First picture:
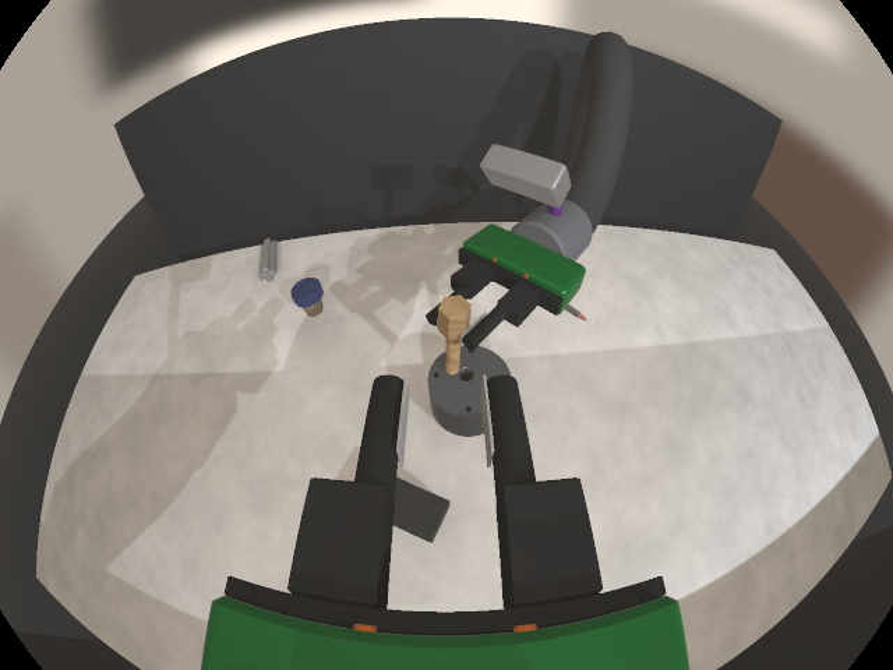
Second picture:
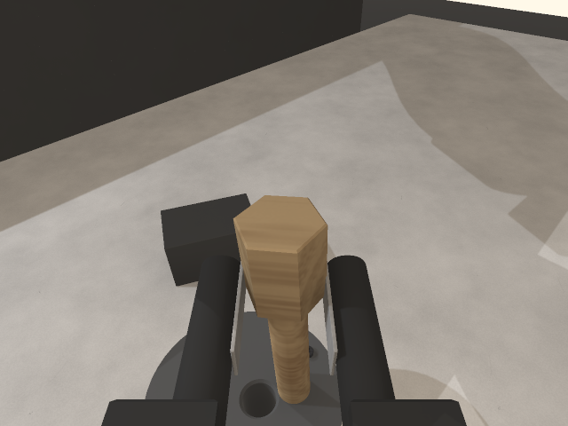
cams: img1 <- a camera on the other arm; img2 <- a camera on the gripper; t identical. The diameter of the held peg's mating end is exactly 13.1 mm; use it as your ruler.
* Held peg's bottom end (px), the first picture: x=452, y=368
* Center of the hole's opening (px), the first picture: x=466, y=374
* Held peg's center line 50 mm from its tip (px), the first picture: x=453, y=337
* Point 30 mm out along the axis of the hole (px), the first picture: x=467, y=356
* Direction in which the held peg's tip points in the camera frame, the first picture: [0.00, 0.59, 0.81]
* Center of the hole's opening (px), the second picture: x=259, y=398
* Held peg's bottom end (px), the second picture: x=293, y=387
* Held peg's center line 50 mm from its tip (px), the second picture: x=287, y=311
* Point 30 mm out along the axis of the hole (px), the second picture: x=253, y=358
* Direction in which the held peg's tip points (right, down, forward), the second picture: [0.06, 0.77, 0.64]
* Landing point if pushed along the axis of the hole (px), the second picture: x=293, y=387
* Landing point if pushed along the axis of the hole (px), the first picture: x=452, y=368
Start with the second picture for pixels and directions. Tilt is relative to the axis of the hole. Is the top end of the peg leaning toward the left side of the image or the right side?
Left side
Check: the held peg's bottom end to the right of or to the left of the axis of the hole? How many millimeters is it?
Right, 14.1 mm
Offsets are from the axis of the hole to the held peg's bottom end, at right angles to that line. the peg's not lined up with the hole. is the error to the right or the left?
to the right
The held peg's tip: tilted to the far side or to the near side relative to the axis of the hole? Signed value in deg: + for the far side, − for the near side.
0
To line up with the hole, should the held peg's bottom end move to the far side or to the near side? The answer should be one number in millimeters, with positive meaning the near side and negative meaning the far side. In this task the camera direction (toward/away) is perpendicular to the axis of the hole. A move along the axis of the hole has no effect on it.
+2.7
